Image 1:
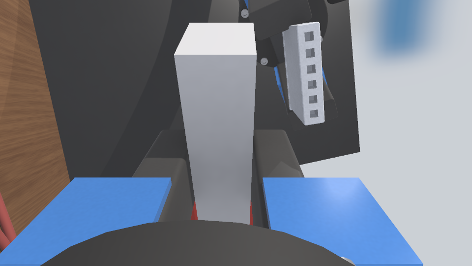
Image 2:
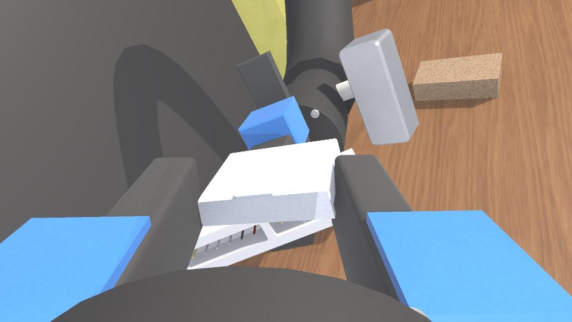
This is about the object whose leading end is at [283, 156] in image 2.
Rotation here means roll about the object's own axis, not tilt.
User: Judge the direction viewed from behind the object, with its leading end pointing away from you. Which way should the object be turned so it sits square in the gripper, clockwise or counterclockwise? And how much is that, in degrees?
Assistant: 16 deg clockwise
